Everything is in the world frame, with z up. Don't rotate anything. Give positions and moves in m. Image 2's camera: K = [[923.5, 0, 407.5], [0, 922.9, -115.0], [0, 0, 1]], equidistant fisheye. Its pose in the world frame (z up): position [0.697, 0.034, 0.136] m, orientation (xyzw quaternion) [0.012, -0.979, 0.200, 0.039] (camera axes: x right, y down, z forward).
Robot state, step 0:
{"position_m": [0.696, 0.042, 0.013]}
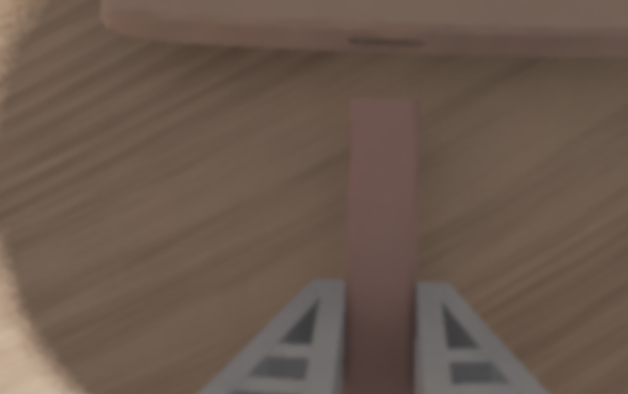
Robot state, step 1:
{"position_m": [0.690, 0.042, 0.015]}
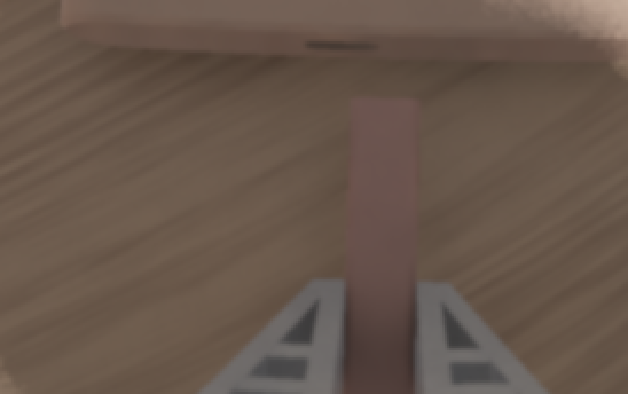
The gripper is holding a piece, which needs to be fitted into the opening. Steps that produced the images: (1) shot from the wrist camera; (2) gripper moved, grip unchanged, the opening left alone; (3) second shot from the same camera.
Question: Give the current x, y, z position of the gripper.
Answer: [0.690, 0.042, 0.015]

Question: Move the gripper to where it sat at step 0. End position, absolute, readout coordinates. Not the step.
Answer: [0.696, 0.042, 0.013]

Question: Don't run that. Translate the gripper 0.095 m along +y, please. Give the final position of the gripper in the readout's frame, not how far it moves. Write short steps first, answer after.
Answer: Now at [0.690, 0.042, 0.015]
Move by [0.000, 0.095, 0.000]
x: 0.690 + 0.000 = 0.690
y: 0.042 + 0.095 = 0.137
z: 0.015 + 0.000 = 0.015
=> [0.690, 0.137, 0.015]
